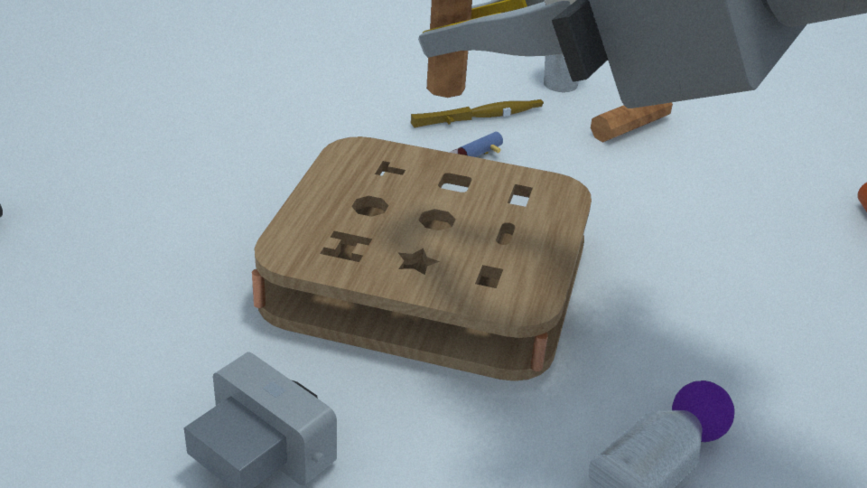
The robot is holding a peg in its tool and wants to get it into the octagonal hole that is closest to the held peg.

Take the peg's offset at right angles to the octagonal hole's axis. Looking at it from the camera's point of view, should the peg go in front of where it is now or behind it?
front

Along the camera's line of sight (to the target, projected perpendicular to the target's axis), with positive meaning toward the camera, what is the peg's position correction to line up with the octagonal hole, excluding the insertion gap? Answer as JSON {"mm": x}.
{"mm": 3.5}

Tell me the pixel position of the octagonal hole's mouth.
(437, 219)

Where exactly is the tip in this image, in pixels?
(445, 88)

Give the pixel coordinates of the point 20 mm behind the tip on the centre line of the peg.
(449, 43)

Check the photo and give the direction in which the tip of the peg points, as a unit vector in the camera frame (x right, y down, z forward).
[-0.05, 0.80, 0.59]

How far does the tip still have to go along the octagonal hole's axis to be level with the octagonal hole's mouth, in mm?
62.3 mm

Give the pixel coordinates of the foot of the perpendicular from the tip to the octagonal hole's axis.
(445, 92)

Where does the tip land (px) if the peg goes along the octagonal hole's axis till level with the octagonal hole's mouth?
(437, 215)

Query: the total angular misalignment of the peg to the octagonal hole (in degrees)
0.0
